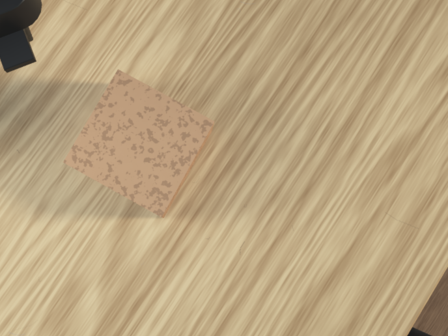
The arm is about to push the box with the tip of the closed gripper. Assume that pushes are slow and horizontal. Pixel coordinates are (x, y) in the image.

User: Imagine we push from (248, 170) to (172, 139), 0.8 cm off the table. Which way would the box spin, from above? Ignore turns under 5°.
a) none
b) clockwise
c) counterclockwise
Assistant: c
